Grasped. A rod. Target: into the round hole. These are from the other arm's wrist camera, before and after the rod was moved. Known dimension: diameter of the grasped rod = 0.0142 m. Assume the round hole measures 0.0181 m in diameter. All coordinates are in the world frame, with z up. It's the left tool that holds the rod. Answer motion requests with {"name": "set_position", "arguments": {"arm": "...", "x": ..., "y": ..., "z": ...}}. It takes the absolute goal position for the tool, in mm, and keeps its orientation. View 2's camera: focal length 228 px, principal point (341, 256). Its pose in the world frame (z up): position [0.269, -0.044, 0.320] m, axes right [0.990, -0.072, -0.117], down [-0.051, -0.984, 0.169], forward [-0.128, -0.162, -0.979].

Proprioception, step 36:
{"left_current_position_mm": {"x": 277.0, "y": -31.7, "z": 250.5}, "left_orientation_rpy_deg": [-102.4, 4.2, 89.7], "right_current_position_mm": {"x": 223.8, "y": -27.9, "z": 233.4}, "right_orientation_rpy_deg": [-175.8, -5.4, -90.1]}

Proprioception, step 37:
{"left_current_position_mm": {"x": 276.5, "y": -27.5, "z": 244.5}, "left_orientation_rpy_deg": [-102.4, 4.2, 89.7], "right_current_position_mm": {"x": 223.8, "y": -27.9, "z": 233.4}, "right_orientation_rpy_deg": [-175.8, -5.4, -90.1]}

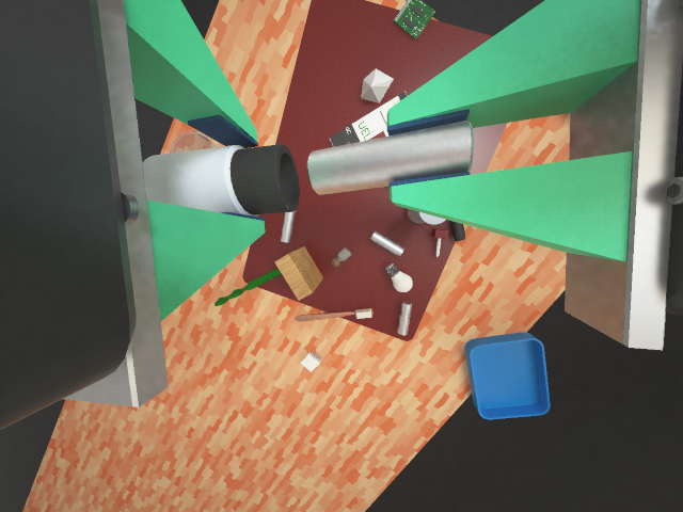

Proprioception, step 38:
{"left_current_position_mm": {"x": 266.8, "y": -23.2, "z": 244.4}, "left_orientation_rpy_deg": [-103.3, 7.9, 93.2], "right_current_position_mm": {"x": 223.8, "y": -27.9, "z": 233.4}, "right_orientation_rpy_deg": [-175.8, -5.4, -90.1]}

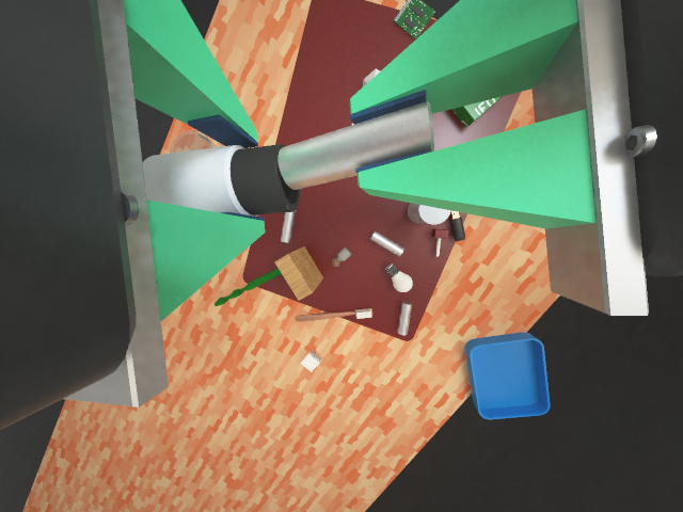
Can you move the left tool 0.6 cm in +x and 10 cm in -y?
{"name": "set_position", "arguments": {"arm": "left", "x": 272.8, "y": -123.2, "z": 244.4}}
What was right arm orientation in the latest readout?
[-175.8, -5.4, -90.1]
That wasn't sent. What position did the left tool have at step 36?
{"x": 277.0, "y": -31.7, "z": 250.5}
